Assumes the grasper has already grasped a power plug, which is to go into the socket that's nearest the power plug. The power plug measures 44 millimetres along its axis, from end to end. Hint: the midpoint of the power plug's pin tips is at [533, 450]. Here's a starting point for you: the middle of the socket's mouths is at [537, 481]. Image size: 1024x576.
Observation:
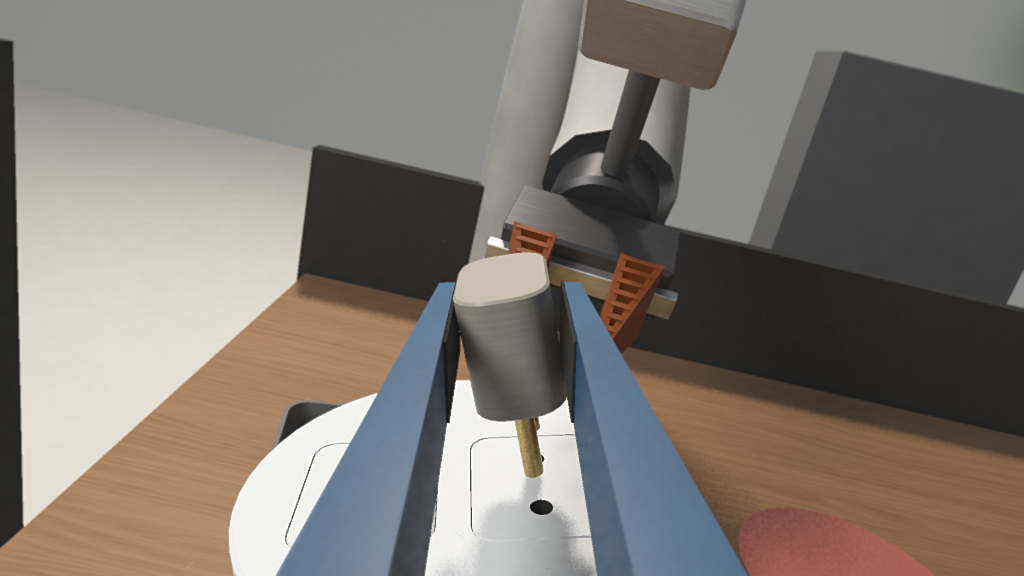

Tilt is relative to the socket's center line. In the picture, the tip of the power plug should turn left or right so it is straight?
left

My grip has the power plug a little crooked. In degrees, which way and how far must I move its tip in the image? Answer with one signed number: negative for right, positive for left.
9°

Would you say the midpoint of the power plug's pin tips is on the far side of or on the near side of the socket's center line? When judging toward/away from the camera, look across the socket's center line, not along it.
near side

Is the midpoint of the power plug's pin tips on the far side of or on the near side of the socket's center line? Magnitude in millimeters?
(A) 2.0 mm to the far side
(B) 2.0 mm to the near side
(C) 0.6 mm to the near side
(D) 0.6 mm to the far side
C

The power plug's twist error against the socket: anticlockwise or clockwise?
The twist error is clockwise.

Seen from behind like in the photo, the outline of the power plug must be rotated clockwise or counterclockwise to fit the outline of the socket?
counterclockwise

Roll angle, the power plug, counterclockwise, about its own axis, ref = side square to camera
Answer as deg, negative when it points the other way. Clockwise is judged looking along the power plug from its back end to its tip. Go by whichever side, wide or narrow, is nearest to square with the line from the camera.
-4

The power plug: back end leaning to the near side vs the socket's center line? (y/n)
no

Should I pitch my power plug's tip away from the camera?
Yes.
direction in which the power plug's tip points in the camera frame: [0.17, 0.93, 0.32]
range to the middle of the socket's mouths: 17.3 cm
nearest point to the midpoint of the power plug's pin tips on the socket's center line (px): [537, 449]
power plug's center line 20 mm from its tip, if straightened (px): [533, 374]
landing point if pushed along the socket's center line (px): [532, 483]
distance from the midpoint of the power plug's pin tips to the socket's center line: 1.3 mm
